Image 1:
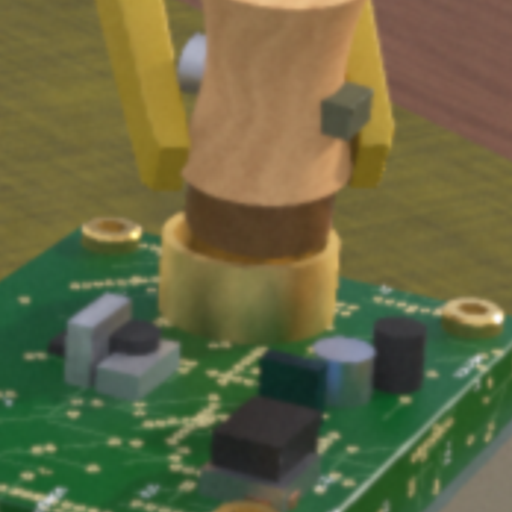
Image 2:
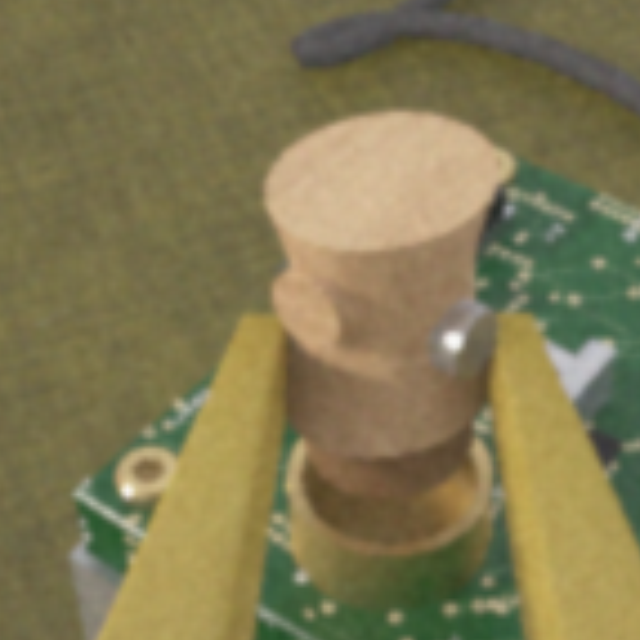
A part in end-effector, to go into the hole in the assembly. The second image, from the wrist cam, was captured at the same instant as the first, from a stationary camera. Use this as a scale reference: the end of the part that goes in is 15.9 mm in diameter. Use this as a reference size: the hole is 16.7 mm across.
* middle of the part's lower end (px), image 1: x=257, y=226
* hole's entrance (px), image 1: x=251, y=236
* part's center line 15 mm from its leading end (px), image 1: x=271, y=99
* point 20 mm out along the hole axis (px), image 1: x=263, y=60
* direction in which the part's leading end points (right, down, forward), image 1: [-0.10, 0.93, 0.35]
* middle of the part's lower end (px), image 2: x=389, y=442
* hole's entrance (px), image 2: x=389, y=475
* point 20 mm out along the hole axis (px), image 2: x=389, y=322
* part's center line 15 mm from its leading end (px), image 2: x=386, y=316
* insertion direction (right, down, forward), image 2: [0.01, 0.77, 0.64]
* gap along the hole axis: 2 mm
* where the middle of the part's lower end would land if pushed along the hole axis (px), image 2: x=389, y=456
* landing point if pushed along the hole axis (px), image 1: x=255, y=244
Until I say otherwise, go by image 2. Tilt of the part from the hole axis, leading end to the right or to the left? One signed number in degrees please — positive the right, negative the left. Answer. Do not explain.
1
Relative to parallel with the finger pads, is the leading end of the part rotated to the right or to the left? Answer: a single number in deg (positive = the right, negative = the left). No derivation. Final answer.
1
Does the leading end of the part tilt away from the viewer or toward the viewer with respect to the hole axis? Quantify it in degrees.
6° toward
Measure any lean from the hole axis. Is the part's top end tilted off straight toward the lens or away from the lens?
Away from the lens, 6 degrees.
